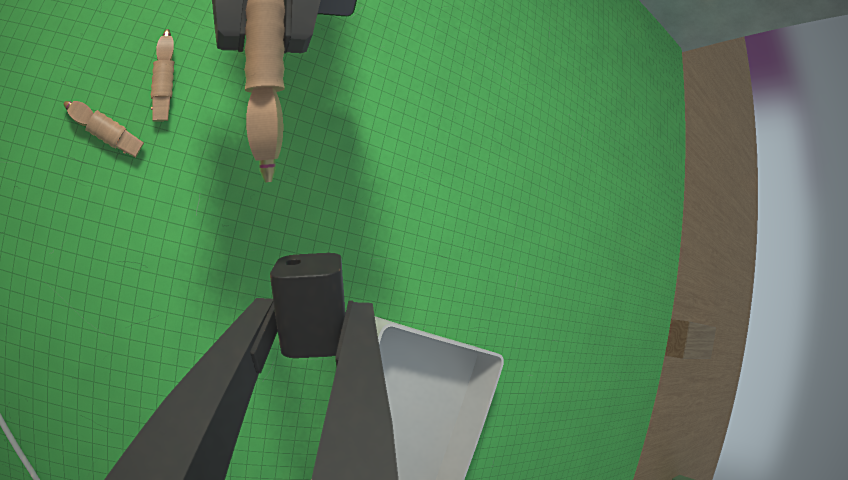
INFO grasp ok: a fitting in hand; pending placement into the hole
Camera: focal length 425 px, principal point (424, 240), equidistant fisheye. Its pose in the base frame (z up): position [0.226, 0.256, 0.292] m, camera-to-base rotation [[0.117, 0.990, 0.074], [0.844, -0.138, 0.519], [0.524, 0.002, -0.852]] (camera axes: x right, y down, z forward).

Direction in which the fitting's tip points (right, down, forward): [0.02, 0.97, 0.23]
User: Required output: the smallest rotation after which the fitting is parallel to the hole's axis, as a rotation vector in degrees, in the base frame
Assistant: [0, 0, 0]
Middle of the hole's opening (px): (293, 262)
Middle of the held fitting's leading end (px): (268, 181)
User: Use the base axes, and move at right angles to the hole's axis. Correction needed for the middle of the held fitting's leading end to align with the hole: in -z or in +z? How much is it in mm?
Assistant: 6.9 mm -z
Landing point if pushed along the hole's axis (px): (276, 270)
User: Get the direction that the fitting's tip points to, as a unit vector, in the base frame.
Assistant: [0.98, 0.00, -0.19]
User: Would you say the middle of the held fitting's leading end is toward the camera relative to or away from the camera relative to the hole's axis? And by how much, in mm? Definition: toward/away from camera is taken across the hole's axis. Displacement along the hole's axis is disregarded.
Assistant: 8.5 mm toward
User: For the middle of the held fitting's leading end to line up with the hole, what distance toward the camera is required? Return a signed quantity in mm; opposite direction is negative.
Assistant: -8.5
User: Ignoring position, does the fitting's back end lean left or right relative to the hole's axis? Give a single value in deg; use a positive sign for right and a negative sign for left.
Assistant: 0
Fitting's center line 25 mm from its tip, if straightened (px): (265, 99)
